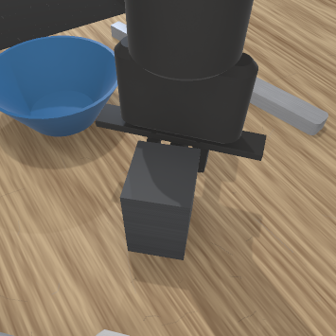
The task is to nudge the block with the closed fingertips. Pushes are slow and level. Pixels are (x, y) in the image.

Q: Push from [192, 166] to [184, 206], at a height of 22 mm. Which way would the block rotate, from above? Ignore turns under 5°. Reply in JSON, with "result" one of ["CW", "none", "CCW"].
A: {"result": "CW"}
